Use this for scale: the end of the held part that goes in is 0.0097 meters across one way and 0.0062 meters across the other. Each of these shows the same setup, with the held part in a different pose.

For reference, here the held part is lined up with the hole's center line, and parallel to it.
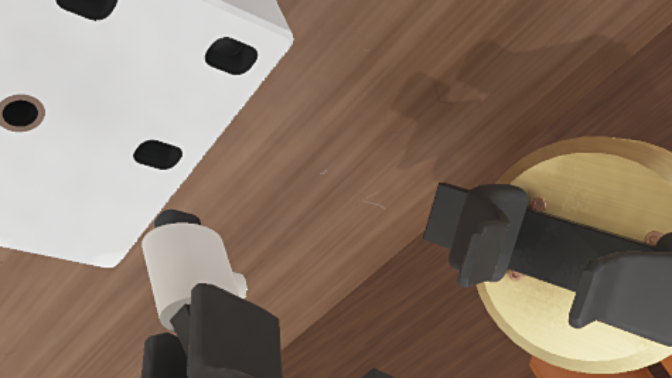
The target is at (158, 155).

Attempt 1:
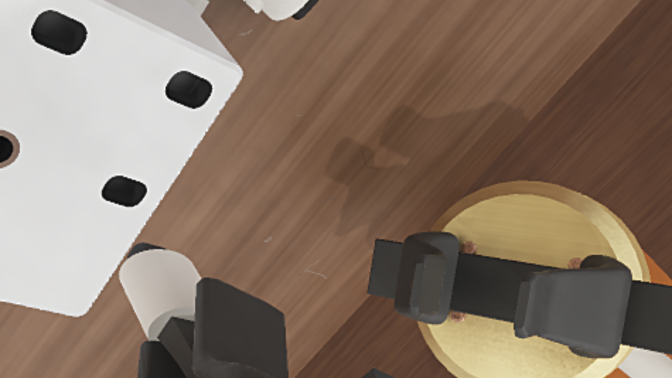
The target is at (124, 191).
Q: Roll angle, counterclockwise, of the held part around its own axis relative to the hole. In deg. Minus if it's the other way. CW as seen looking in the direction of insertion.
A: 0

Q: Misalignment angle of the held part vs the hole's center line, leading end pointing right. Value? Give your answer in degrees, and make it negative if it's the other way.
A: -2

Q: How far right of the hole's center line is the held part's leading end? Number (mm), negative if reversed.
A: -1.3
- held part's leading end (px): (148, 255)
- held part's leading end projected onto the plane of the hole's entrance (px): (117, 189)

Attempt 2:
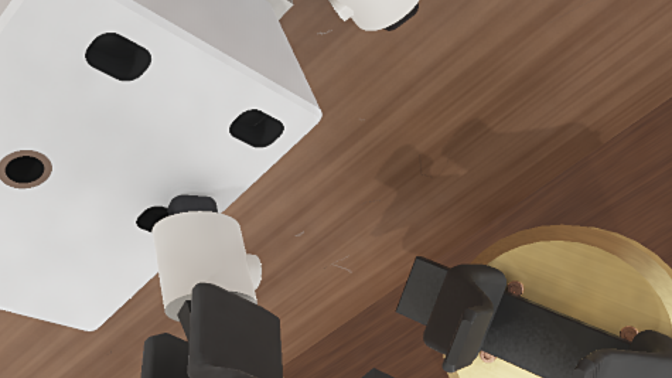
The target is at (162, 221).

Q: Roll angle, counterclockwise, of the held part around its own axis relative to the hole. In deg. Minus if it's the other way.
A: 23

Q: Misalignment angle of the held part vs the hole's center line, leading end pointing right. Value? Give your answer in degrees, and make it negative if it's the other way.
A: 5

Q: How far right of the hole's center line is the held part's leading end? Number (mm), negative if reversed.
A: 6.7
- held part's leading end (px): (191, 204)
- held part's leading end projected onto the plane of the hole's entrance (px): (191, 202)

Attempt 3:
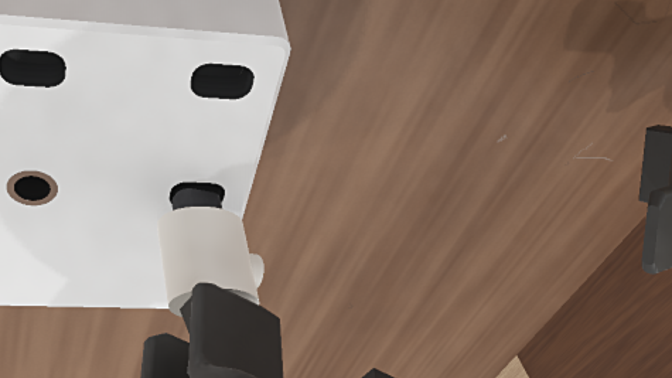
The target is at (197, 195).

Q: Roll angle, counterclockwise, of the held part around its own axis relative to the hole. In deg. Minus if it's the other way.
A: -16

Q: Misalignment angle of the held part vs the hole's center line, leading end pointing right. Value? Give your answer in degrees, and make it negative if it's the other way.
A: -3

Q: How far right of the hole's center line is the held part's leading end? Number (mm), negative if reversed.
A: -0.4
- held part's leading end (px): (195, 198)
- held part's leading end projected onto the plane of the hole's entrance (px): (195, 195)

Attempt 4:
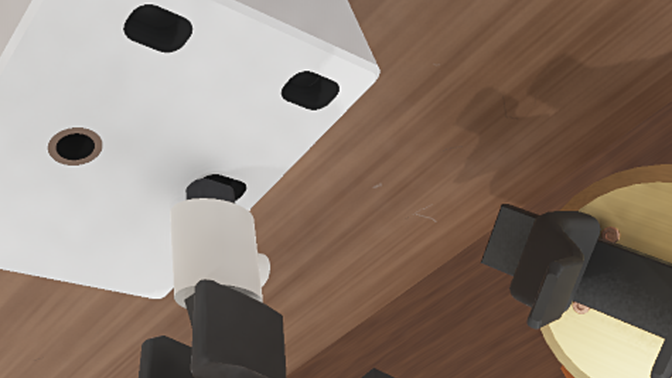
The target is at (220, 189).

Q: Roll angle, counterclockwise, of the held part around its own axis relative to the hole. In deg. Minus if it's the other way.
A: 0

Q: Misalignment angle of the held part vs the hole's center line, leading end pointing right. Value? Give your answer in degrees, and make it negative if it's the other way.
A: 8

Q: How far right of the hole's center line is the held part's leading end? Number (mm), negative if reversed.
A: -1.9
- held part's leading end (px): (210, 189)
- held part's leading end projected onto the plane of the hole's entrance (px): (208, 184)

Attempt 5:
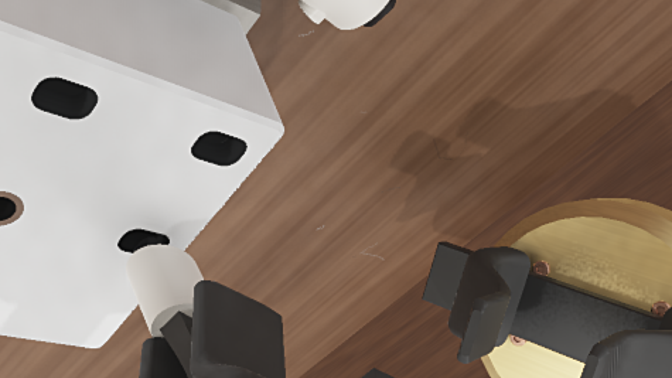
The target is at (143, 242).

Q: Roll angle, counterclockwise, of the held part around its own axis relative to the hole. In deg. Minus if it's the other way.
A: -16

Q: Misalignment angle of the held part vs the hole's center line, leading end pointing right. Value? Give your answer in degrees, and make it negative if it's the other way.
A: -7

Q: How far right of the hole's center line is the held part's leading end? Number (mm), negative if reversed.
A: 1.6
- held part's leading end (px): (154, 252)
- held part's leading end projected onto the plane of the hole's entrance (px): (153, 247)

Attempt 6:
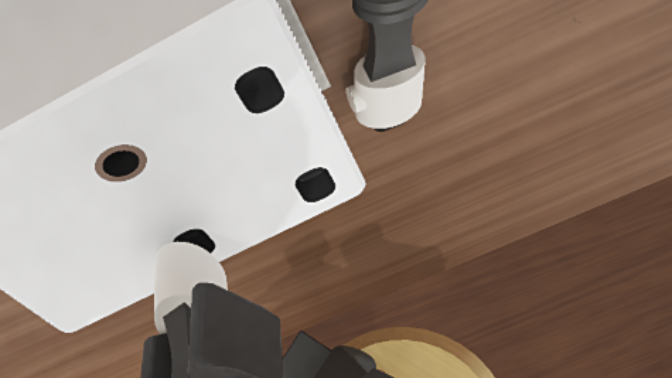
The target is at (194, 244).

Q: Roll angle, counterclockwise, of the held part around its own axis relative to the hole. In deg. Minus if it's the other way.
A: 12

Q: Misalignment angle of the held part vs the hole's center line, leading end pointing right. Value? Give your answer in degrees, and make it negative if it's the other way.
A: 7

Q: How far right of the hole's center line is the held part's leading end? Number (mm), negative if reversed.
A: -1.7
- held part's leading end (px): (189, 255)
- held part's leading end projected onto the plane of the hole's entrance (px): (187, 247)

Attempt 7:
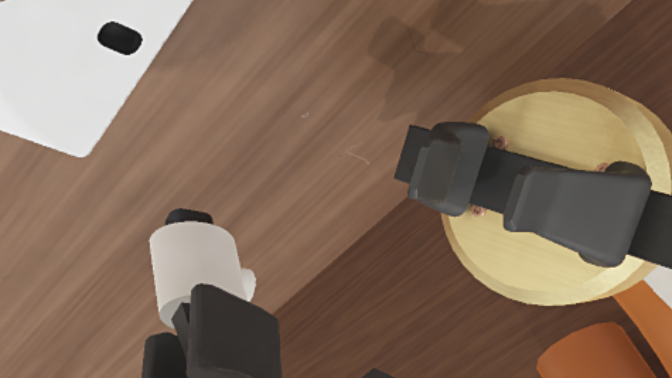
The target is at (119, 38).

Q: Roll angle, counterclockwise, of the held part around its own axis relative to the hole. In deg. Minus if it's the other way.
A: 11

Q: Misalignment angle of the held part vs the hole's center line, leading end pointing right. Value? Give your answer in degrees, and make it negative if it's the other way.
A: 1

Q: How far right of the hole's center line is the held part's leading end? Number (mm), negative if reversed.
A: 8.1
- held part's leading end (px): (188, 219)
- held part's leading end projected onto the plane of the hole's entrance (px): (156, 54)
